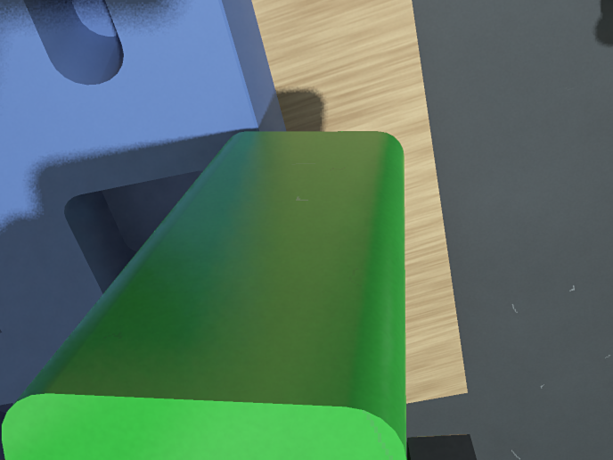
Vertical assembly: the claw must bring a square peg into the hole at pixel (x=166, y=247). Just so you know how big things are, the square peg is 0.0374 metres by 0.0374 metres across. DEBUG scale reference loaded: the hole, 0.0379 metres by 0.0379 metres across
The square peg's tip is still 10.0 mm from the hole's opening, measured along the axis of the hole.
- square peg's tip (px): [314, 216]
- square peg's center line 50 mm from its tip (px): [275, 346]
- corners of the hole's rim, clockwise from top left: [56, 199], [223, 165], [265, 291], [115, 319]
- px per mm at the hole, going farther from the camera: 3.3
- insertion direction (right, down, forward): [-0.05, -0.53, 0.85]
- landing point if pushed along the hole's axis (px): [312, 189]
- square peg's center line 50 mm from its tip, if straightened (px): [331, 419]
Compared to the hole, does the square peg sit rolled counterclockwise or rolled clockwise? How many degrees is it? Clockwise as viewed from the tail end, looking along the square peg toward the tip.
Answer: clockwise, 9 deg
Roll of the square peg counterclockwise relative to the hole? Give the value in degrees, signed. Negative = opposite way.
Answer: -9
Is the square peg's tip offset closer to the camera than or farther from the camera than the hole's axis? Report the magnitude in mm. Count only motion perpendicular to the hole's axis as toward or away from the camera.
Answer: closer, 18.8 mm
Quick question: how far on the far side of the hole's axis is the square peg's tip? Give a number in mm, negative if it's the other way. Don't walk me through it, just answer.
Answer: -18.8
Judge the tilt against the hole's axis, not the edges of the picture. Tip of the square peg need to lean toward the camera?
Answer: Yes
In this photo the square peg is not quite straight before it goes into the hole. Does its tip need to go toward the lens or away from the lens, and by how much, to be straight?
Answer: Toward the lens, 15°
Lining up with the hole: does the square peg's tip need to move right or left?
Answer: left
